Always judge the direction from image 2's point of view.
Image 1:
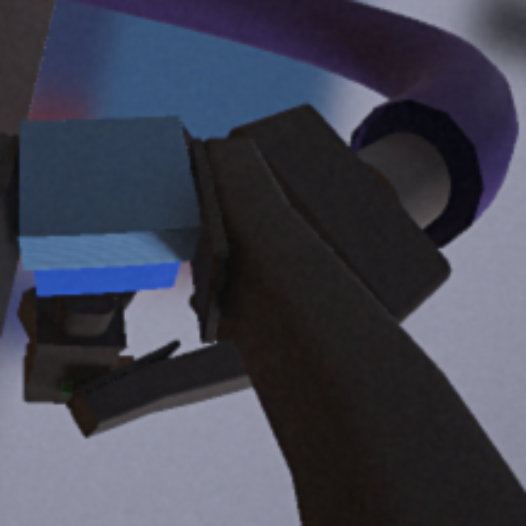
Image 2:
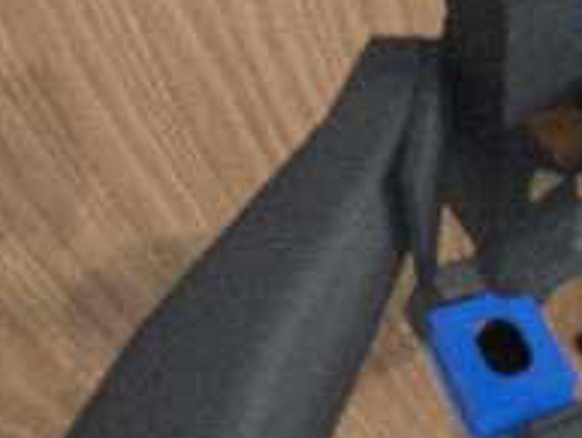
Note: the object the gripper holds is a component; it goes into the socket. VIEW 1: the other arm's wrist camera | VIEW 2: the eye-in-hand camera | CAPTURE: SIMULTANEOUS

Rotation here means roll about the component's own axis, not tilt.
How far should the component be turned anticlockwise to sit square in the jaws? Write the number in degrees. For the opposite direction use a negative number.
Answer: -27
